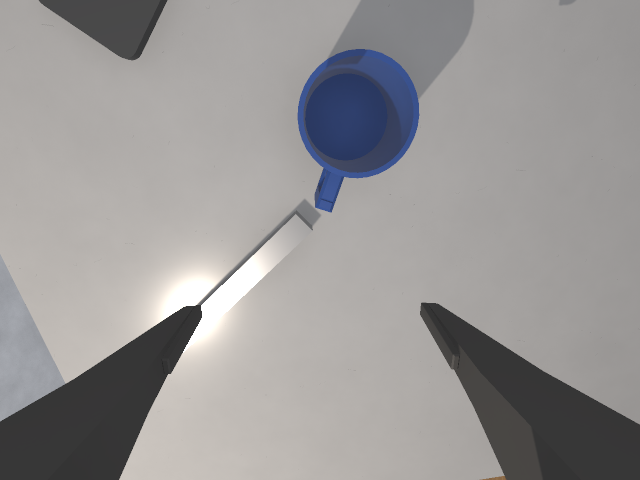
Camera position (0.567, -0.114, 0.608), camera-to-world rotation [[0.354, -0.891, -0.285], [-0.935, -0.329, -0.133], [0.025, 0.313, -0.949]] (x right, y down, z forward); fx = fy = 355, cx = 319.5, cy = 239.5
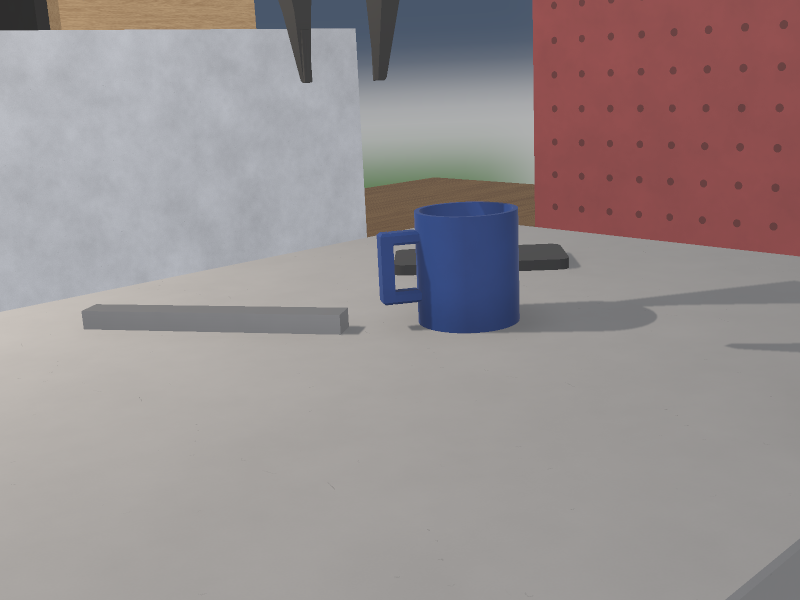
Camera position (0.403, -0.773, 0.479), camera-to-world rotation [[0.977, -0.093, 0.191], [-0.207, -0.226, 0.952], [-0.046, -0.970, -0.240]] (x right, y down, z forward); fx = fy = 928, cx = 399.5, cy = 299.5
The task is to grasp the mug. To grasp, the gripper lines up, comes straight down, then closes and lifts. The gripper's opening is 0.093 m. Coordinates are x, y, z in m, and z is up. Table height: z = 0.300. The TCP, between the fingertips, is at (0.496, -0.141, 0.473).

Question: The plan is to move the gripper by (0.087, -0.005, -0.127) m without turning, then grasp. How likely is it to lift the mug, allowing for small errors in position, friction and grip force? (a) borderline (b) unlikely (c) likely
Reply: c
